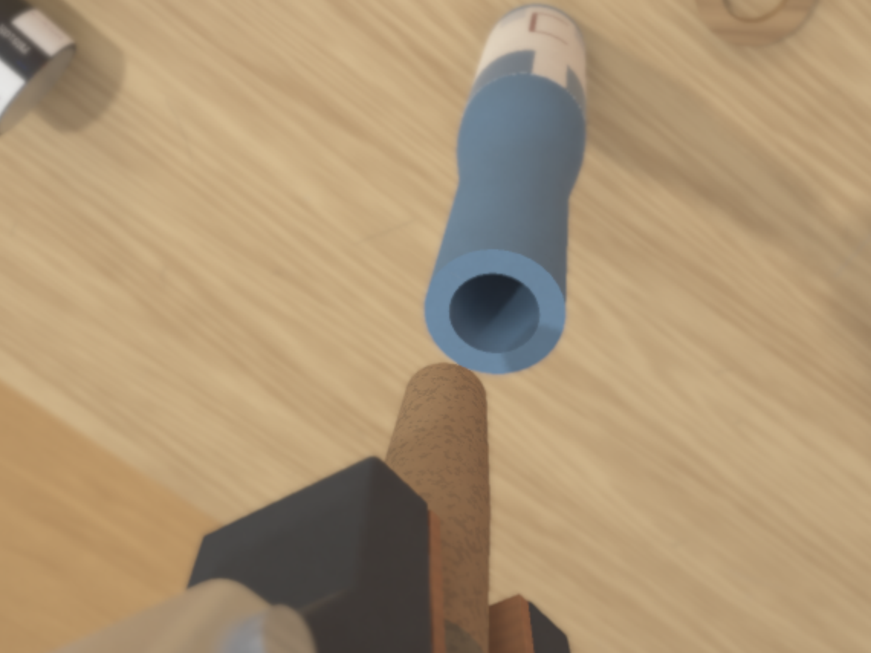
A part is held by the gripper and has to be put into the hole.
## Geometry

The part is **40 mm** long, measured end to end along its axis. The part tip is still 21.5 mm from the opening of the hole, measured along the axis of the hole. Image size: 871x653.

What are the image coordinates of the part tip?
(445, 397)
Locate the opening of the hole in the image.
(494, 313)
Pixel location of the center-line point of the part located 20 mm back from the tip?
(431, 507)
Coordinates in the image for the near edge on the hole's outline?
(501, 274)
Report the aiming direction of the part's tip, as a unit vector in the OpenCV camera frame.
[0.11, -0.48, 0.87]
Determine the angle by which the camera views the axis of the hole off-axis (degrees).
29°
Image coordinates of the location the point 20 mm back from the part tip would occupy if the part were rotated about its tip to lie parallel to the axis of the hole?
(422, 506)
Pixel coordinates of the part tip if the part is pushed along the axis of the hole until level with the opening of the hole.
(464, 311)
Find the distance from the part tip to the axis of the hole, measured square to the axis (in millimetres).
4.1 mm
